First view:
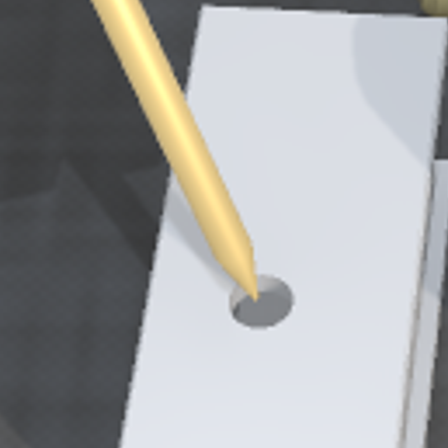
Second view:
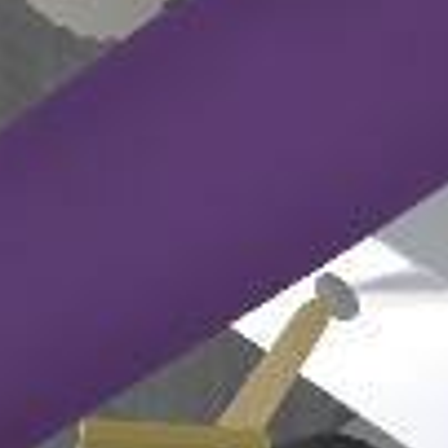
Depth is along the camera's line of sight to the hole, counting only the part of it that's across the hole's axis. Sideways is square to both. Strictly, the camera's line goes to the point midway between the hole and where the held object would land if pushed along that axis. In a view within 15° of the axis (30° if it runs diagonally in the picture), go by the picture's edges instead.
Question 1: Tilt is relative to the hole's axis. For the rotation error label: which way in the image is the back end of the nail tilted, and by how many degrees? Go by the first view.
Left, 14°
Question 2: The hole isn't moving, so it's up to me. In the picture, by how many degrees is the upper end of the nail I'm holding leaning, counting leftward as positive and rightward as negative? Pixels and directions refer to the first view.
14°
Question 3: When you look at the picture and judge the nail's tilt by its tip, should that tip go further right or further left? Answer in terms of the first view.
The tip should go further left.
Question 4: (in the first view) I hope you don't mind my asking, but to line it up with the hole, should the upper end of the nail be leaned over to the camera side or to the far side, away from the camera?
Camera side
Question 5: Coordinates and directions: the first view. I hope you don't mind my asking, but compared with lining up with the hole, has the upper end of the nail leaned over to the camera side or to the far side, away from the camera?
Far side
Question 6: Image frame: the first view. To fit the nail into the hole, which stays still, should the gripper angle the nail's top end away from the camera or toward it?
Angle the top end 23 degrees toward the camera.
